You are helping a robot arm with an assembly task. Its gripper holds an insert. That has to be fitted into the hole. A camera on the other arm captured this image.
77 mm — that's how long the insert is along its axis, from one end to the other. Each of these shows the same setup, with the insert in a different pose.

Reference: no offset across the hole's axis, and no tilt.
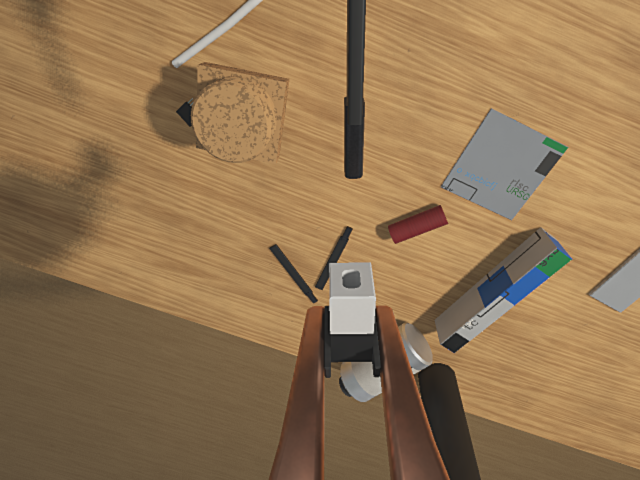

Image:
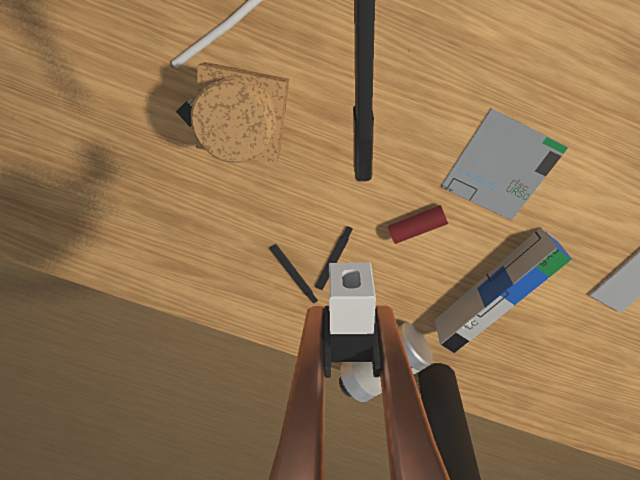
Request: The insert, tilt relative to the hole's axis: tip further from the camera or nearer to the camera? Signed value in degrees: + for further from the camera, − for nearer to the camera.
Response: 13

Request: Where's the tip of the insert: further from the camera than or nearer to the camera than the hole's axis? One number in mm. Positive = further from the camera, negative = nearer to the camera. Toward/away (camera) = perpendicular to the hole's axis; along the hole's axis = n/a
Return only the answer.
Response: 4.1
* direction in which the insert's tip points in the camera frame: [0.07, 0.65, 0.75]
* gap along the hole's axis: 27.2 mm

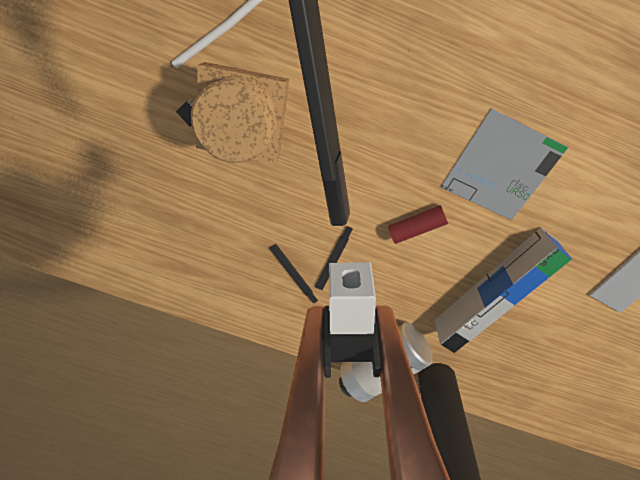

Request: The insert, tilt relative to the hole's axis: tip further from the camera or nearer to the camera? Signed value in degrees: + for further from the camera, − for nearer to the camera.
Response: 0

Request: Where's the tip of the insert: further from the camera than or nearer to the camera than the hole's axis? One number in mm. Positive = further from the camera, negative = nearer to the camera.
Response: -1.4
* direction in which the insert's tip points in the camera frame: [0.17, 0.80, 0.57]
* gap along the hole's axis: 18.8 mm

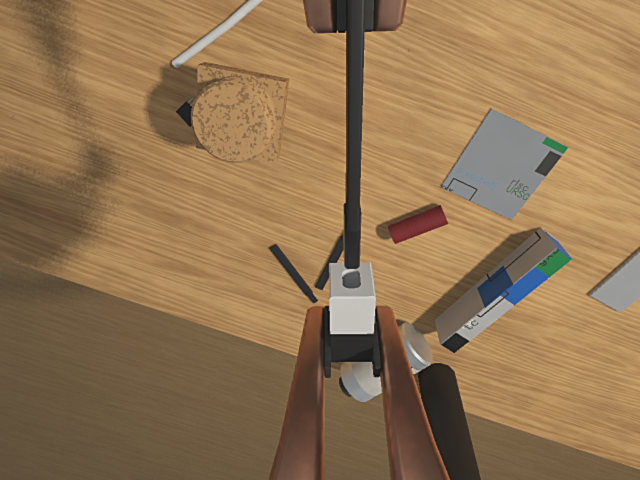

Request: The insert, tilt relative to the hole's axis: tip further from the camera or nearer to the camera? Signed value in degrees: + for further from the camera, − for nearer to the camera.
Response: 0

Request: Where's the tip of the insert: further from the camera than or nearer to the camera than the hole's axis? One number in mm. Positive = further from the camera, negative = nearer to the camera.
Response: -0.2
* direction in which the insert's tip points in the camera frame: [0.03, 0.81, 0.59]
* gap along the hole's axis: 5.8 mm

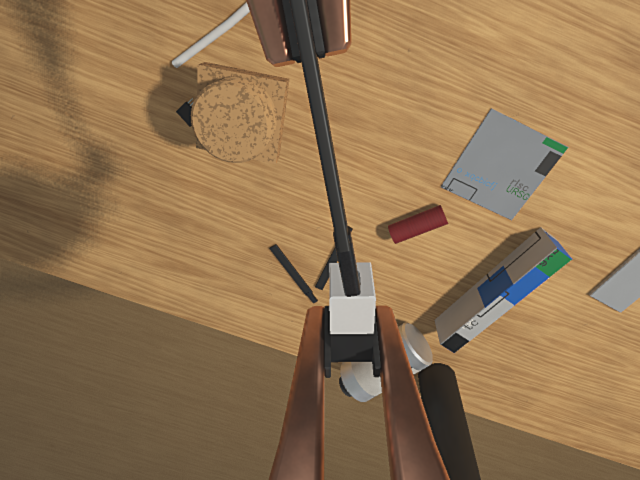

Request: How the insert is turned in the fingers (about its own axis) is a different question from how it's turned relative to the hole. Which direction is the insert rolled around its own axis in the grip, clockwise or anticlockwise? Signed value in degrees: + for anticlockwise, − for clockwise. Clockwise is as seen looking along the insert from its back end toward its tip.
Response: 0

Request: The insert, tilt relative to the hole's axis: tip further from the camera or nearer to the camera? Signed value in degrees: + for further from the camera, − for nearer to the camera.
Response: -13

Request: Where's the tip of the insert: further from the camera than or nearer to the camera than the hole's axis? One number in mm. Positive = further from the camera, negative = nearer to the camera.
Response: -7.5
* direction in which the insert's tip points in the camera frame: [0.19, 0.91, 0.37]
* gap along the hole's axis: 3.2 mm

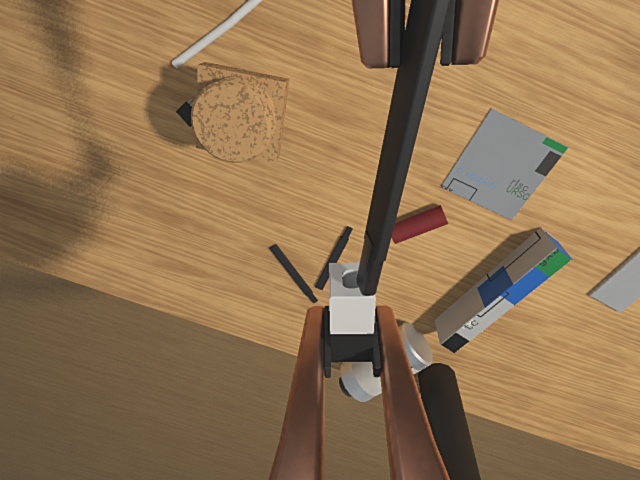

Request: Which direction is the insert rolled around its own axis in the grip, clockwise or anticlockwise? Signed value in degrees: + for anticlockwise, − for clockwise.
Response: 30

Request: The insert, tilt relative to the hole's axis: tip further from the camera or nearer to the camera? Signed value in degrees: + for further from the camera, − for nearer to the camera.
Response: 1

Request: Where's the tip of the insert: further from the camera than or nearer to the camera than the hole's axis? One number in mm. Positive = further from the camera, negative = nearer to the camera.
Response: -4.8
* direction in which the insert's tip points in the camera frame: [-0.09, 0.79, 0.61]
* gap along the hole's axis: 1.9 mm

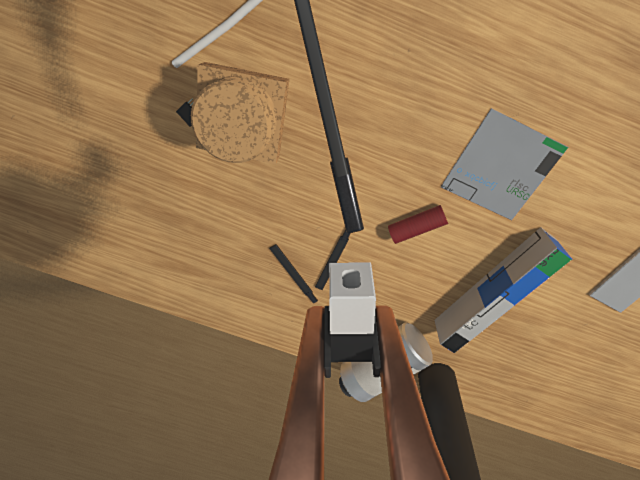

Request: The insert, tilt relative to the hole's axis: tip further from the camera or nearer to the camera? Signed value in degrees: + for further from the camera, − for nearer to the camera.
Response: -23

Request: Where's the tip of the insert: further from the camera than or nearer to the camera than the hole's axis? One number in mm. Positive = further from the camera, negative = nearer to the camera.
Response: -6.3
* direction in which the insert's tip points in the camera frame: [0.24, 0.95, 0.21]
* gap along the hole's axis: 19.3 mm

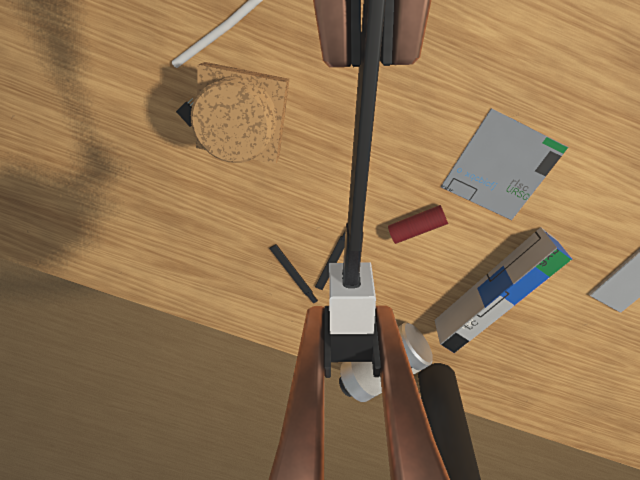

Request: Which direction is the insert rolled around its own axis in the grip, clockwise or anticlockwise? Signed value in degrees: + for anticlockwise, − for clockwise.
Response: 3

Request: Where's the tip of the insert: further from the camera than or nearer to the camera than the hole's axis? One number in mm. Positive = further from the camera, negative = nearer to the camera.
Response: 0.1
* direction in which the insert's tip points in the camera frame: [-0.02, 0.81, 0.59]
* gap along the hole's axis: 0.2 mm
